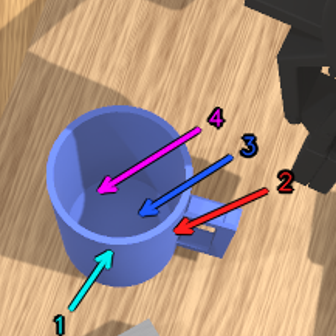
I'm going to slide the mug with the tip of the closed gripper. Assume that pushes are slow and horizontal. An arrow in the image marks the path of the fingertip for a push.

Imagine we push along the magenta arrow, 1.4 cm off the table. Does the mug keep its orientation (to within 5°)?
No.
